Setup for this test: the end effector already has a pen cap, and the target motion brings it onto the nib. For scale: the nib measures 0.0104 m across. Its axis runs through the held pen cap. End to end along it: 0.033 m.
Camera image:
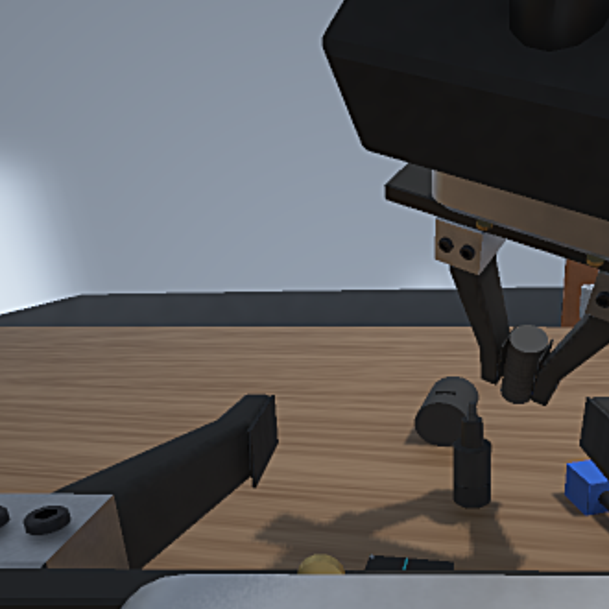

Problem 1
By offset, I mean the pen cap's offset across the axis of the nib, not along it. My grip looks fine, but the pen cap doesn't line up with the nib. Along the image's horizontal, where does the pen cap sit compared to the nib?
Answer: To the right of it.

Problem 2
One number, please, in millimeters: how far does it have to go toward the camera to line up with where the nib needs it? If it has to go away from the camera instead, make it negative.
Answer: +4.3 mm

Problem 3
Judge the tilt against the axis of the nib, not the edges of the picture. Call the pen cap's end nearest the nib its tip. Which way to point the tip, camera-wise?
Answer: Toward the camera.

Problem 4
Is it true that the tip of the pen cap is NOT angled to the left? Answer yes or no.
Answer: no
